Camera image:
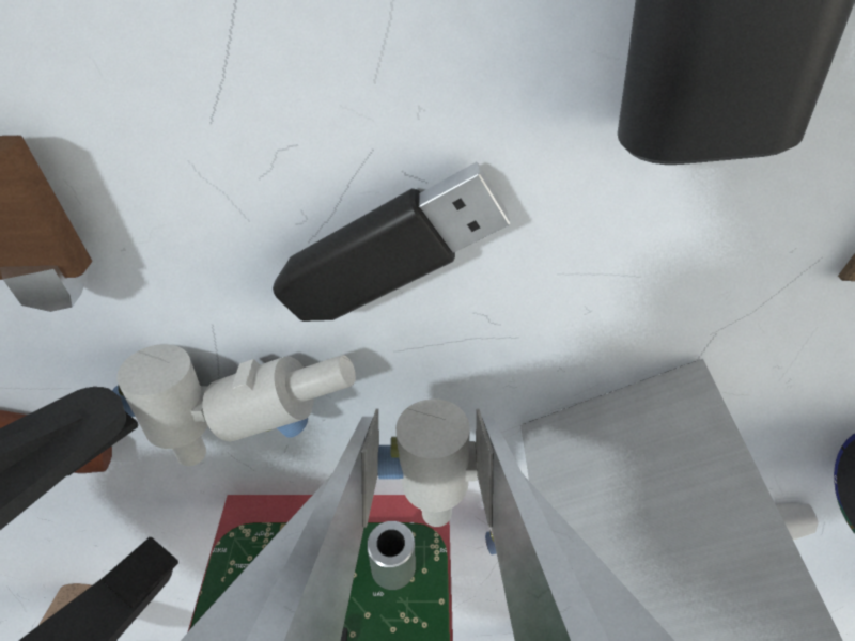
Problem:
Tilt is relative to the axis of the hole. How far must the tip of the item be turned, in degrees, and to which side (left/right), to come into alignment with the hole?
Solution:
2.1 degrees, left
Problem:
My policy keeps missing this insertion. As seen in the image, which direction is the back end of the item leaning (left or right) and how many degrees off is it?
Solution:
Left, 2.1 degrees
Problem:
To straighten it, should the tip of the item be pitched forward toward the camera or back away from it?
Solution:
The tip should be pitched back away from the camera.
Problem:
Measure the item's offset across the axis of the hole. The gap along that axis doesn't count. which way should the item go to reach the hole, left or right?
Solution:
left
